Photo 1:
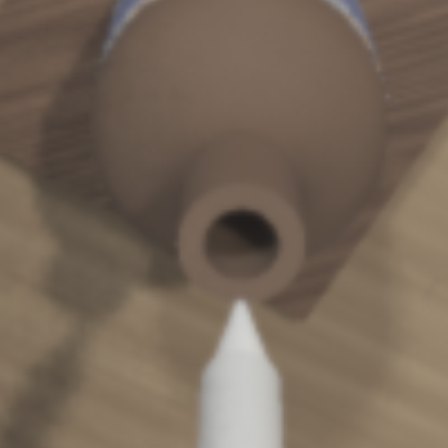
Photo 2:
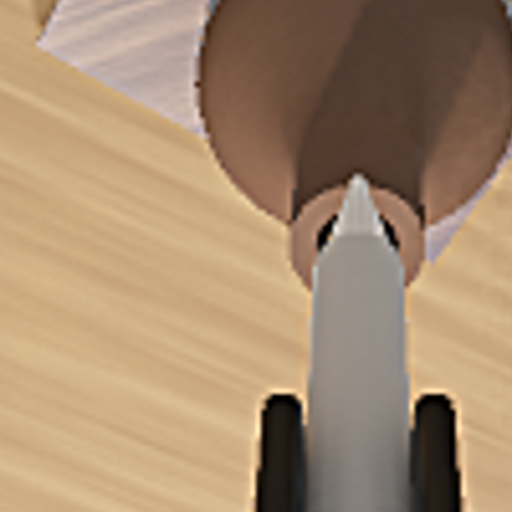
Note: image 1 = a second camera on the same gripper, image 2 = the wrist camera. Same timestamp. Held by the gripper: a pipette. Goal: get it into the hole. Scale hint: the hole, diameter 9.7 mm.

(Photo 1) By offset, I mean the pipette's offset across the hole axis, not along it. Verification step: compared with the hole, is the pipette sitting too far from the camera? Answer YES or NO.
YES
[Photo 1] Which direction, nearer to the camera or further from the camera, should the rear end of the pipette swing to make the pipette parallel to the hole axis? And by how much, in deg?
1° nearer
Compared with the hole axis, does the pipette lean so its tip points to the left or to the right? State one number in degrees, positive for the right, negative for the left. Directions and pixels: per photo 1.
0
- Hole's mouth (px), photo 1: [241, 245]
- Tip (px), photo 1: [240, 306]
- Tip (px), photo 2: [358, 182]
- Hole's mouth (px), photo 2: [357, 247]
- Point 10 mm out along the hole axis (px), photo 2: [356, 290]
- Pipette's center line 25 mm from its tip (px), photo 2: [358, 289]
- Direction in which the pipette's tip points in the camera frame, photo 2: [0.00, -0.54, 0.84]
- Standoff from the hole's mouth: 0.2 mm
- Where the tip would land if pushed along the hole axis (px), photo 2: [358, 182]
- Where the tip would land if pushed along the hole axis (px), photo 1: [240, 306]
